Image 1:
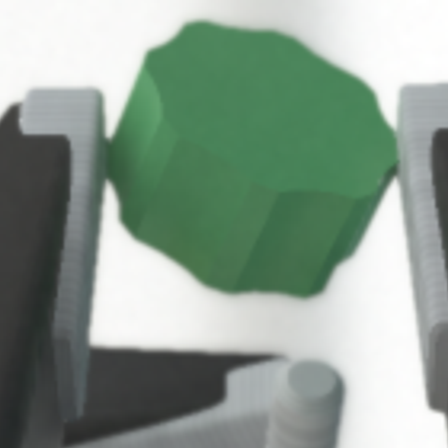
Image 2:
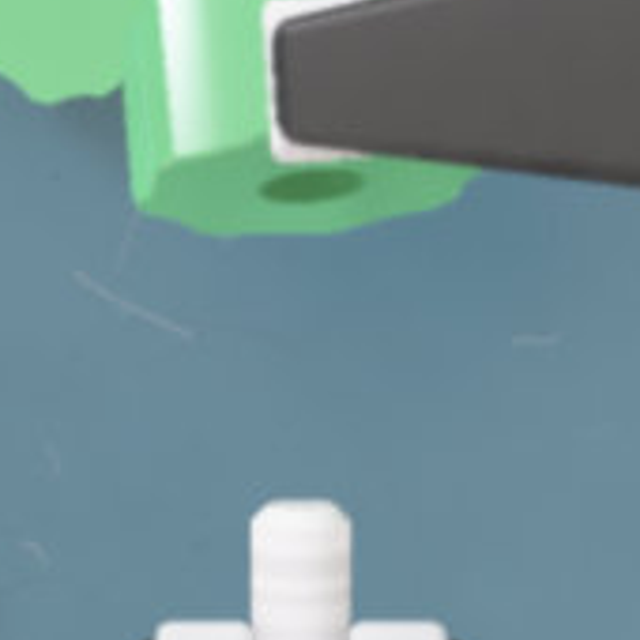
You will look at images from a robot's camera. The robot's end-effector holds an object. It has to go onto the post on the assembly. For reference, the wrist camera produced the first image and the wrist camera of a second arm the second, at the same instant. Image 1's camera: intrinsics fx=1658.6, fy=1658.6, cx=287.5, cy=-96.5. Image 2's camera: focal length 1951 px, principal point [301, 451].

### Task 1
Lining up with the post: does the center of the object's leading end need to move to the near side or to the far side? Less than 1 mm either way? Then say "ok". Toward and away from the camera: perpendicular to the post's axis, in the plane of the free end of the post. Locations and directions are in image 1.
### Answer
Far side
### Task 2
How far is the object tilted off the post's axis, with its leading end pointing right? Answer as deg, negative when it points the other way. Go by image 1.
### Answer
-16
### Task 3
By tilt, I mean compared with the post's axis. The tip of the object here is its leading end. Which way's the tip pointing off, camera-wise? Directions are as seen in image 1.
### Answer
Toward the camera.
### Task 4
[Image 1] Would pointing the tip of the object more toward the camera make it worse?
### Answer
Yes
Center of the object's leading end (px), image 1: [228, 205]
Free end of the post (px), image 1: [311, 378]
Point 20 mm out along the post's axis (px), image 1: [329, 248]
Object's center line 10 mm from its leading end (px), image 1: [264, 129]
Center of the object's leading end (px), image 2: [312, 186]
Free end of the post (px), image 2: [301, 504]
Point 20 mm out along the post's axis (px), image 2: [301, 263]
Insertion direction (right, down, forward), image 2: [0.00, 0.99, 0.12]
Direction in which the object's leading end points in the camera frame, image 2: [0.10, 0.98, -0.16]
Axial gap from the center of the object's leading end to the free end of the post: 26 mm
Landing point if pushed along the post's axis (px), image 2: [312, 525]
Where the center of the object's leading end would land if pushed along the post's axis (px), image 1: [212, 380]
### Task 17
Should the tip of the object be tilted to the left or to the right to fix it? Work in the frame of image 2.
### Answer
The tip should be tilted to the left.
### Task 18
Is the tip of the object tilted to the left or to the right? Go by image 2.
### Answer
The tip is tilted to the right.
